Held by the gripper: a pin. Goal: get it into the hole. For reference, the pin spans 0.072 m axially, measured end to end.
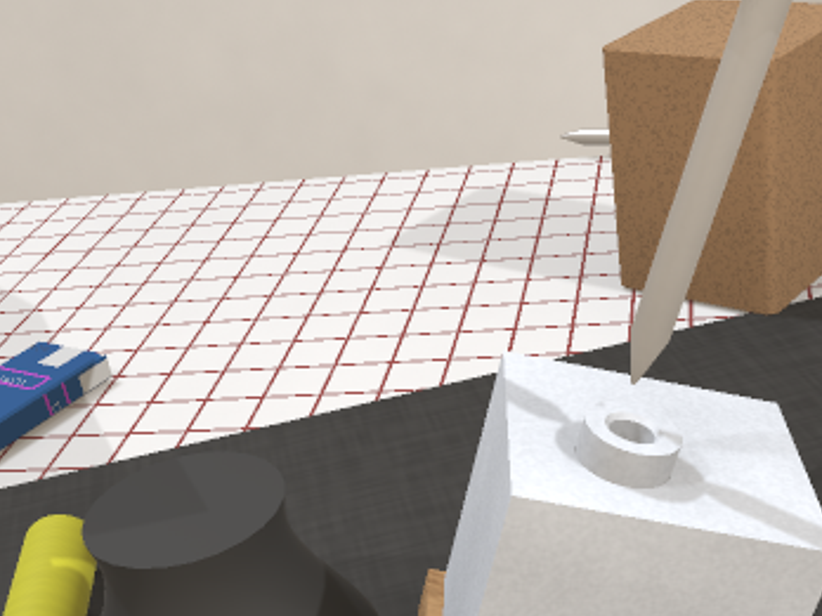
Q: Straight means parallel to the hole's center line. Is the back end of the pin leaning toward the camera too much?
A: Yes

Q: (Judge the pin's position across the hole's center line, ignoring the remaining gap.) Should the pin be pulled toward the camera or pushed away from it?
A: pulled

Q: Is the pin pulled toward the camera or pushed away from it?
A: pushed

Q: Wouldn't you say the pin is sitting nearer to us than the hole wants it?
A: No

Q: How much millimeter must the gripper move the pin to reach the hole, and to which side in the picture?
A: 2 mm to the right

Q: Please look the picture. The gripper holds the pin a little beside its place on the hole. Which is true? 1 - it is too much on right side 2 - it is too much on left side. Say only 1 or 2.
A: 2
